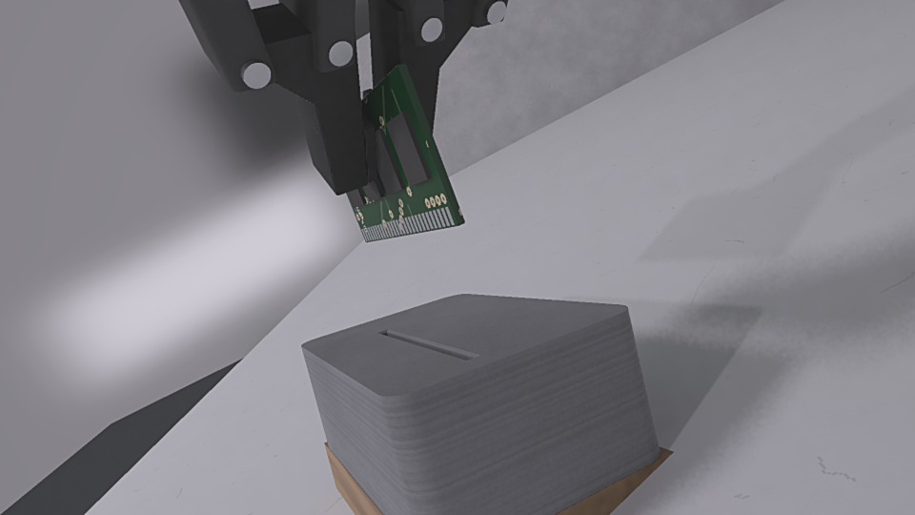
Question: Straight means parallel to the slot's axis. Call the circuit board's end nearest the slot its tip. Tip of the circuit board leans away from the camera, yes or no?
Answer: Yes

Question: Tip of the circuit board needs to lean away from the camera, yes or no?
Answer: No

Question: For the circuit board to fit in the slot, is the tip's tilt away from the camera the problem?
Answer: Yes

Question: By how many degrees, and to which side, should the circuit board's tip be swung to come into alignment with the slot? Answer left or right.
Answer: 7.2 degrees, left

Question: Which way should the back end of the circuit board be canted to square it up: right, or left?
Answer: It should be canted right.

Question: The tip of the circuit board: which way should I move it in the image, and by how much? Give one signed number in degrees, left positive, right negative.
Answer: 7.2°

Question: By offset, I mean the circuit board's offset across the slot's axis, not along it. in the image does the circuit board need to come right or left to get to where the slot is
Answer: left

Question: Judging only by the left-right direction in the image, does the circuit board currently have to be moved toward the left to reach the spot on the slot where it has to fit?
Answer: Yes

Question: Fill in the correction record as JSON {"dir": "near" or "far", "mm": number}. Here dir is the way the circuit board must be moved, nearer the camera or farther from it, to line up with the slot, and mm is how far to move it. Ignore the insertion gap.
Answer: {"dir": "far", "mm": 9.4}

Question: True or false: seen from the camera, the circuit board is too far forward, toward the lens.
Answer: True

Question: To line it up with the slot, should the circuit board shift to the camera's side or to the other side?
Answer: the other side
